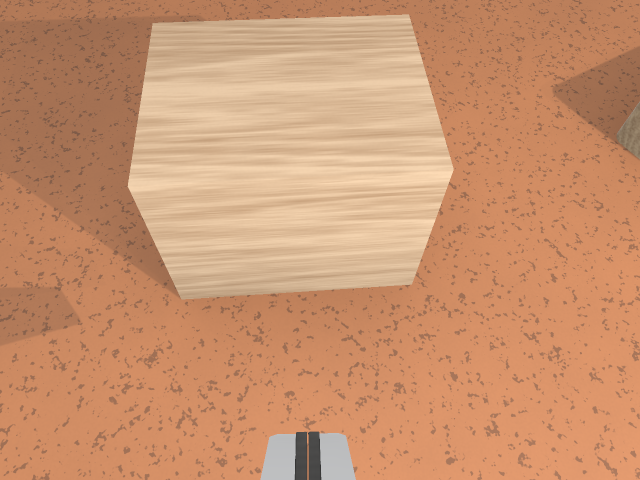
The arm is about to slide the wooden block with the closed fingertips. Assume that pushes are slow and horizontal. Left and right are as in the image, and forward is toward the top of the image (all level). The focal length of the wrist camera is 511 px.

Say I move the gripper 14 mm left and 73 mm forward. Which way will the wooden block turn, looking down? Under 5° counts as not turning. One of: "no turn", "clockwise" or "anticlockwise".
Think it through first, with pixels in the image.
The push goes from (307, 447) to (258, 153).
In the image, it goes mostly up.
The center of mass is at (290, 162). Projected to the push's height, it's at (288, 99).
The push's line passes left of the center of mass.
Pushing up, left of the center of mass, turns it clockwise.
Answer: clockwise
